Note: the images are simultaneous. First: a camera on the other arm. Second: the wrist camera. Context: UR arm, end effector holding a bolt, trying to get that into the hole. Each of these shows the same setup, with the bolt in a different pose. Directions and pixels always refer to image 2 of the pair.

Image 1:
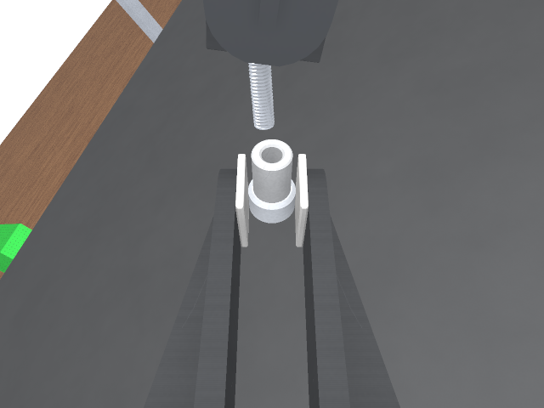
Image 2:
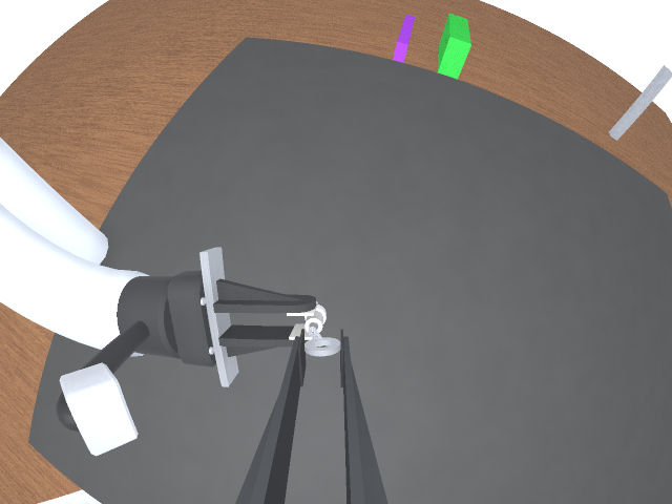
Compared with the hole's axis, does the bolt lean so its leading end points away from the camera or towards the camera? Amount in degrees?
7° away

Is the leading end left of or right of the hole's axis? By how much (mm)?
0.4 mm left

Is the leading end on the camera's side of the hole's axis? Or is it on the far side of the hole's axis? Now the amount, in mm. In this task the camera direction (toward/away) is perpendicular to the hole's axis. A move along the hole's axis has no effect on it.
1.8 mm to the camera's side
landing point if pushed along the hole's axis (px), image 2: (313, 323)
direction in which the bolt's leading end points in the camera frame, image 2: [-0.27, -0.07, 0.96]

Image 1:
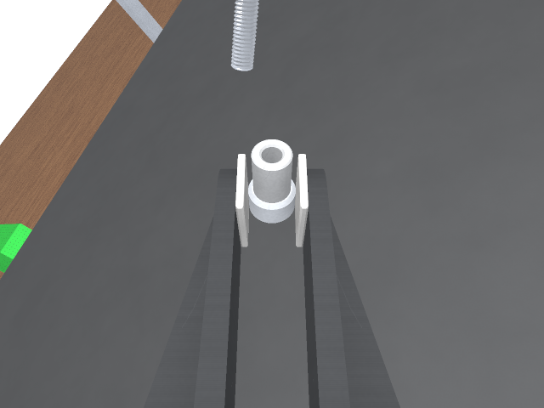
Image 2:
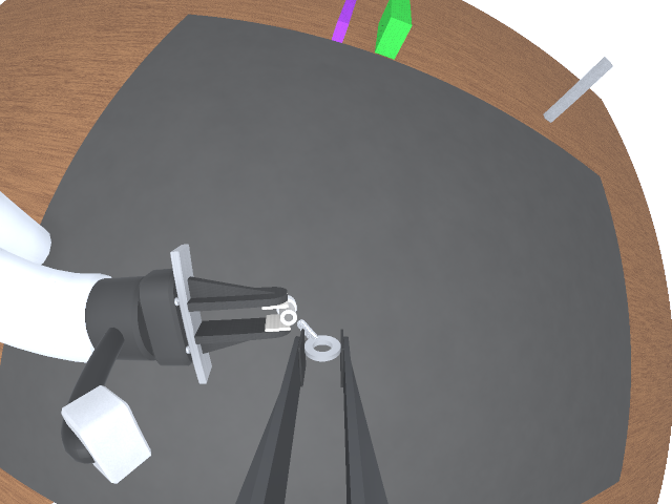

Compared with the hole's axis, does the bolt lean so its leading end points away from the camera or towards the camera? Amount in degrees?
9° towards

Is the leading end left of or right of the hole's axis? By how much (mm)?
6.2 mm right

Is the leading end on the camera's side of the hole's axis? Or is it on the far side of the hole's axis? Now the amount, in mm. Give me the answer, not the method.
5.9 mm to the camera's side
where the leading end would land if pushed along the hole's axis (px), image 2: (296, 307)
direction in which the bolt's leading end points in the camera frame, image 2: [-0.50, -0.30, 0.81]

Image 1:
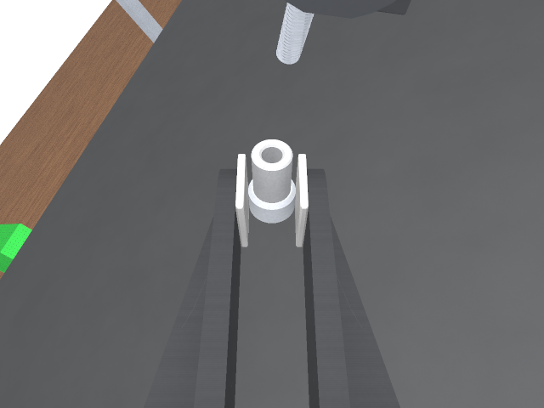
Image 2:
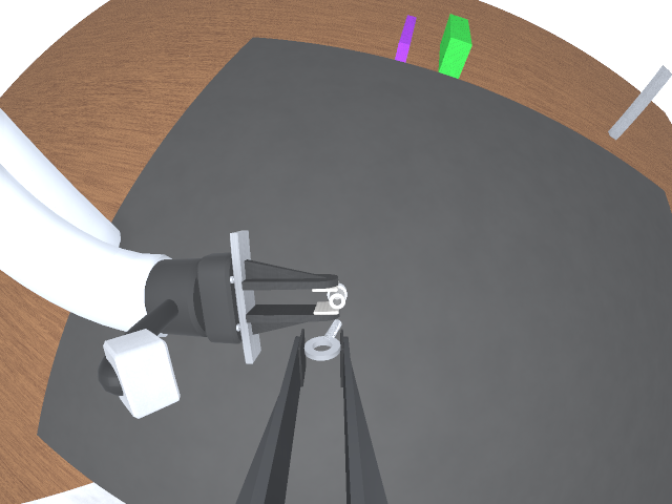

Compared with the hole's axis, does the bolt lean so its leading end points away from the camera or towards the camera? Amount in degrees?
9° towards

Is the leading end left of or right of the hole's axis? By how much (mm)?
0.1 mm right

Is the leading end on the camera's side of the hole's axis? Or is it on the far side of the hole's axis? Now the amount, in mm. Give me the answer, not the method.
3.2 mm to the far side
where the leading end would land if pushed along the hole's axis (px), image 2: (337, 306)
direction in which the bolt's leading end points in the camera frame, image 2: [0.30, -0.28, 0.91]

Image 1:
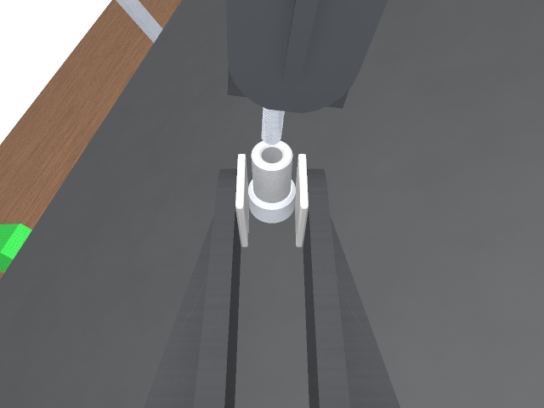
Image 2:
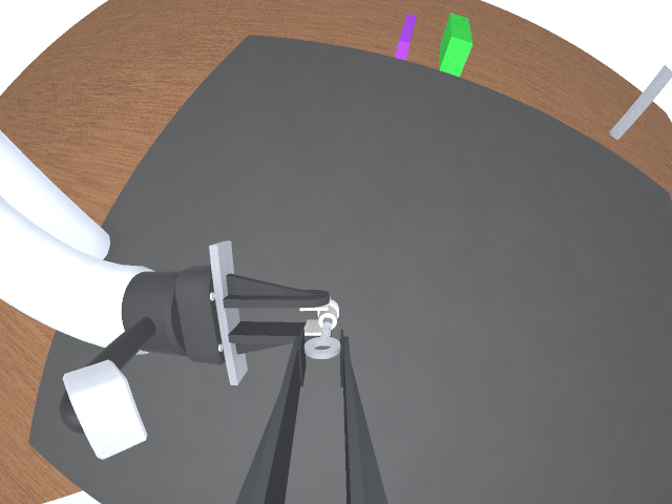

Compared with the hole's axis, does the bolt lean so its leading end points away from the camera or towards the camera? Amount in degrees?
4° towards

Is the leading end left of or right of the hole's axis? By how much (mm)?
0.1 mm right

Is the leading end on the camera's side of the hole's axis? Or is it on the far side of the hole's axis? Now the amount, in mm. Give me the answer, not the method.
0.2 mm to the camera's side
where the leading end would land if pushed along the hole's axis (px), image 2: (327, 321)
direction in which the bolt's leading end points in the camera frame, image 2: [0.07, -0.21, 0.98]

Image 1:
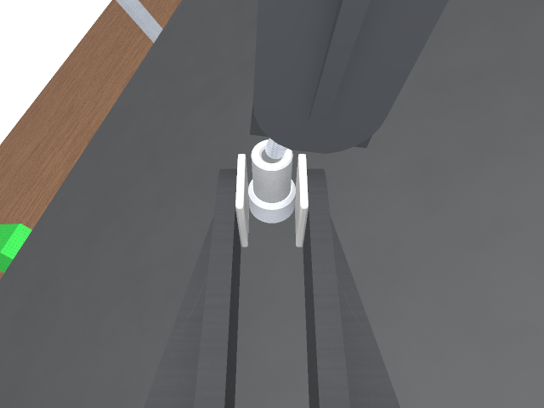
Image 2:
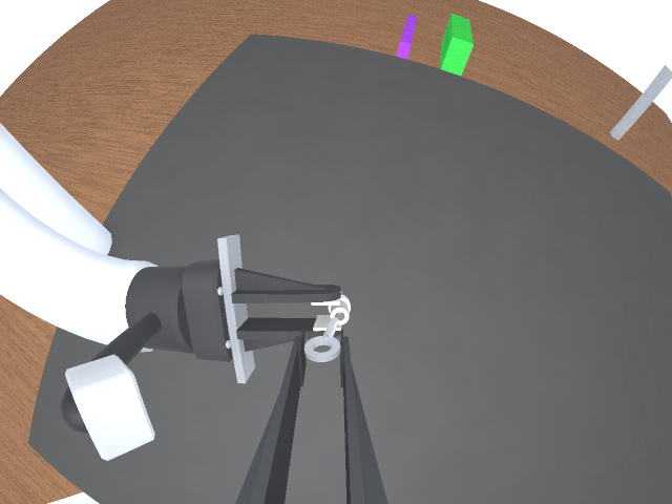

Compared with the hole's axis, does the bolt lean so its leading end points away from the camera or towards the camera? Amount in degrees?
13° towards

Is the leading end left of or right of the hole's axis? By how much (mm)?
2.7 mm left

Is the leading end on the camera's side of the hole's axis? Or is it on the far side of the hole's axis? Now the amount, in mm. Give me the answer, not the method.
0.8 mm to the far side
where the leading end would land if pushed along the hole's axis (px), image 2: (335, 318)
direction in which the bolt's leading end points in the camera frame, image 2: [0.24, -0.35, 0.91]

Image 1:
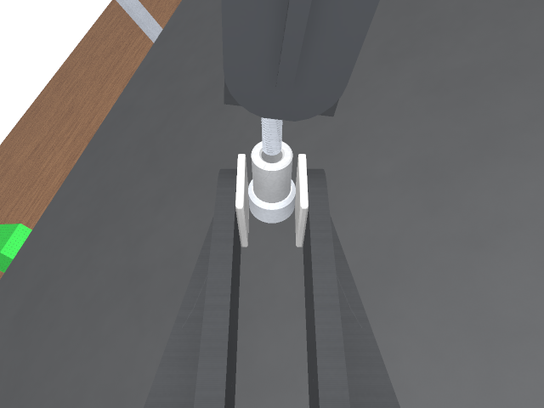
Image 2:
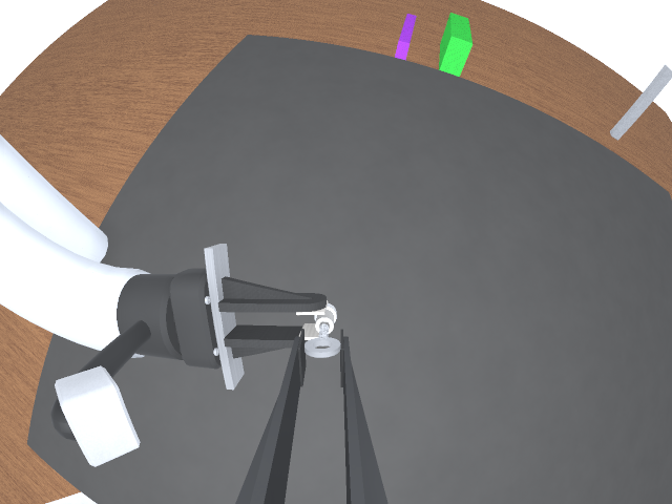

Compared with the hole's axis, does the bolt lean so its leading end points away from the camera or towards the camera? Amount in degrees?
0°

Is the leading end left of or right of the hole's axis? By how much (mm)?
0.0 mm

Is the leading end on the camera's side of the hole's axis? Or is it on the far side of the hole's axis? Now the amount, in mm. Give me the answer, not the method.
0.0 mm
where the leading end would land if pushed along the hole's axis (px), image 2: (324, 326)
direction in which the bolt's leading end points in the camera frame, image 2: [0.00, -0.14, 0.99]
